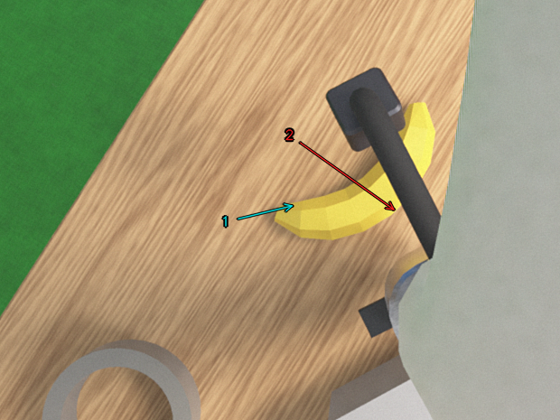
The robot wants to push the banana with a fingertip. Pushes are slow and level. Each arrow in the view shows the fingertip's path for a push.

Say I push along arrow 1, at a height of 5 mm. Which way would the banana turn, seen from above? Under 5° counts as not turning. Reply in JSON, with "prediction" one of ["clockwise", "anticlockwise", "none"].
{"prediction": "none"}
